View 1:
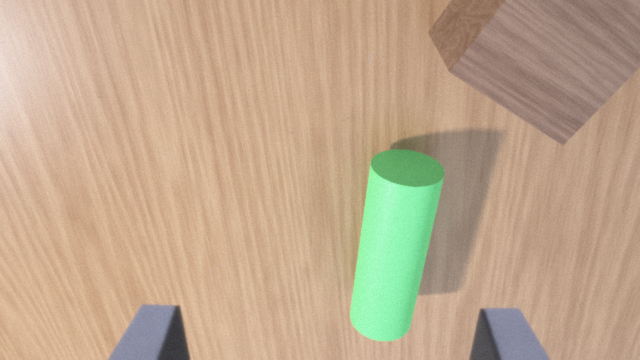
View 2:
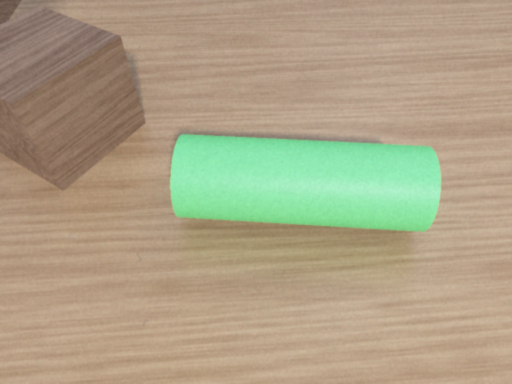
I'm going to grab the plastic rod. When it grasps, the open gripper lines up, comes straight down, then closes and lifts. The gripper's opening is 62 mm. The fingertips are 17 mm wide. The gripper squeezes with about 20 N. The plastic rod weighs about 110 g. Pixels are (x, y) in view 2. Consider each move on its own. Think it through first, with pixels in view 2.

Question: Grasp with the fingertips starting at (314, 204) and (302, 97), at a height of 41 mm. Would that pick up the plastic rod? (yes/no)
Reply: Way in: clear.
Between the pads: nothing. They close 3 mm short of it.
Answer: no

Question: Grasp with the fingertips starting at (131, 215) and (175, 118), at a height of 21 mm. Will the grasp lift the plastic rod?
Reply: Way in: clear.
Between the pads: nothing. They close 3 mm to the side of it.
Answer: No.

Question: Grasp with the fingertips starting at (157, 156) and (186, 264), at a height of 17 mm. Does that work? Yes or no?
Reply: Way in: clear.
The fingers overlap it by 21 mm from their tips.
They only catch its edge, so the first finger pushes it aside.
Answer: No
